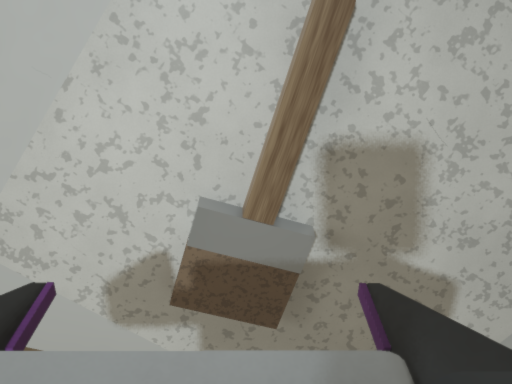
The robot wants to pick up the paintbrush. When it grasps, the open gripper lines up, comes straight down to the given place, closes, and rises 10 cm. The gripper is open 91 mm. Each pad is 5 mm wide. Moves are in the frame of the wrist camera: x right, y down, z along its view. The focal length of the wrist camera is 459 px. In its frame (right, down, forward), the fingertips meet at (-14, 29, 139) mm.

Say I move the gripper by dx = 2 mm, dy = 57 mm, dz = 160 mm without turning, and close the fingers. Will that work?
No.

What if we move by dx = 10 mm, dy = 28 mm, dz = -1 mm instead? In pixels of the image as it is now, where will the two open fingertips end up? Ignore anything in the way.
(87, 383) and (391, 382)

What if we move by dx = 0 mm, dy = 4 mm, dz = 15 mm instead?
(75, 290) and (348, 291)

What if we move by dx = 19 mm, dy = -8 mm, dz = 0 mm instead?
(118, 260) and (419, 261)
